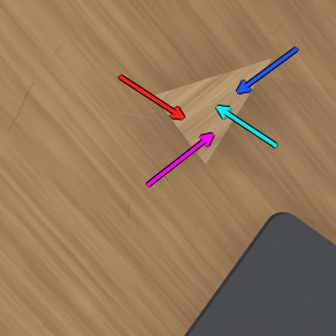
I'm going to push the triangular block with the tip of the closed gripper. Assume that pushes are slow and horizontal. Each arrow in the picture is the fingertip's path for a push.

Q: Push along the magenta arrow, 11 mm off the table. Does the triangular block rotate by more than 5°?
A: Yes
